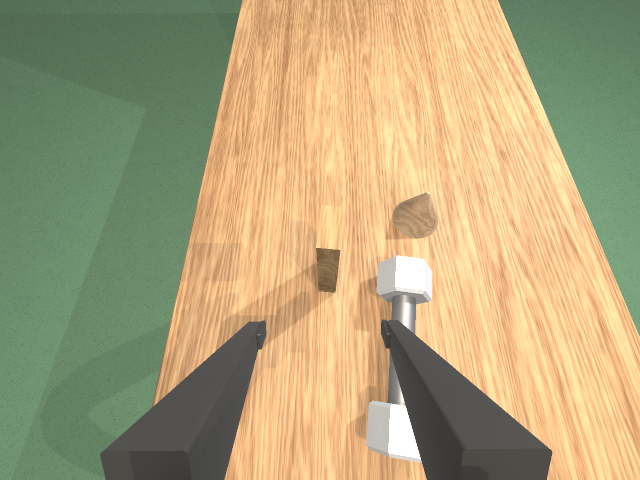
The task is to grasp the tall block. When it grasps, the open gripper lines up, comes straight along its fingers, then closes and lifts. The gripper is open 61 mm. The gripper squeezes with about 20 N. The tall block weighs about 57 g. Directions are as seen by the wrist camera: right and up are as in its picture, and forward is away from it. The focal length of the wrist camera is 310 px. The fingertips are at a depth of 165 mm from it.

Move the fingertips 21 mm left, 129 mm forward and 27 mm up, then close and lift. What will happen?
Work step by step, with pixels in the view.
Open fingertips: [268, 260] and [332, 259]
Their height above the table: 74 mm
Way in: a finger hits the tall block at [338, 263].
Answer: A finger hits the tall block on the way in.
